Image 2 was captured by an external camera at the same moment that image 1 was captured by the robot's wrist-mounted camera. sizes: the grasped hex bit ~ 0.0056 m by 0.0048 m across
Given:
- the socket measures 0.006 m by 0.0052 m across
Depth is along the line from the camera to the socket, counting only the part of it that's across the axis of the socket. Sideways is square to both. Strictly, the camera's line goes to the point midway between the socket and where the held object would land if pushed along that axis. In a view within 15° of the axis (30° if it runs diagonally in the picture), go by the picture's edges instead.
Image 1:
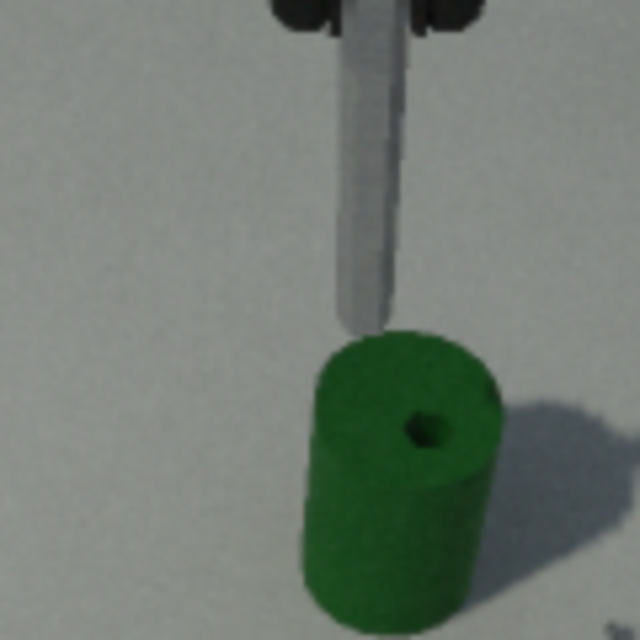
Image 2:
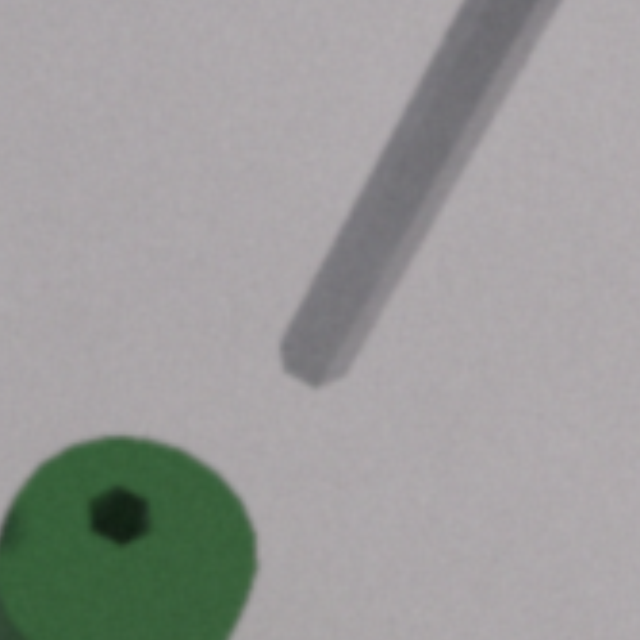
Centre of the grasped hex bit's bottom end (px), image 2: [310, 362]
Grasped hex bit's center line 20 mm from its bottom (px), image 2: [405, 191]
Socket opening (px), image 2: [119, 515]
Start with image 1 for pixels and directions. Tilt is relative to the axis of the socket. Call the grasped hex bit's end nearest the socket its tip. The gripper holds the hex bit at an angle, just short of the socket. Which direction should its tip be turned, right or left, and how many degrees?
Left, 2 degrees
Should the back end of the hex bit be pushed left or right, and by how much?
Right, 2°
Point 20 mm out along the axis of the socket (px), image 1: [447, 307]
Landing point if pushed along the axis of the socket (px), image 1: [347, 468]
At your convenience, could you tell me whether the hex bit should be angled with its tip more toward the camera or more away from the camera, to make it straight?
Toward
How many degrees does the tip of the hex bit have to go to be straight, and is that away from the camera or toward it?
10°, toward the camera
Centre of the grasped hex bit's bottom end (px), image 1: [363, 318]
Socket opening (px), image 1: [428, 429]
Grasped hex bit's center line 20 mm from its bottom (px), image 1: [368, 198]
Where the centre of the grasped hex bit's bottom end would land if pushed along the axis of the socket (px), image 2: [247, 508]
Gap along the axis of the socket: 24.2 mm
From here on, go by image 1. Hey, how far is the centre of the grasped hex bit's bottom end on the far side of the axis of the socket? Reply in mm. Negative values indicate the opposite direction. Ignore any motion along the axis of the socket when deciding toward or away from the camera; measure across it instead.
-7.0
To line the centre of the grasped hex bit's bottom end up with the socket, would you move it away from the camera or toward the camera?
Away
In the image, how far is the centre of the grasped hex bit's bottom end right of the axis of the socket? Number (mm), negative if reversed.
-8.3
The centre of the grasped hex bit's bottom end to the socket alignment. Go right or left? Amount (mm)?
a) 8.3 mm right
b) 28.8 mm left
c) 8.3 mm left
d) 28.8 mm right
a
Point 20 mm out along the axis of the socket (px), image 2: [160, 397]
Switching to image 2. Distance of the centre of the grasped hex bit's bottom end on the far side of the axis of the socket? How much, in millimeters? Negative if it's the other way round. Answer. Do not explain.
4.9
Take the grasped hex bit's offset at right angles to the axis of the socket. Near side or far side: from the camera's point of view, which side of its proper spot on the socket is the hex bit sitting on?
Far side
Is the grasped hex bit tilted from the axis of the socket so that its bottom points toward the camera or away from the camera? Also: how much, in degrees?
9° toward
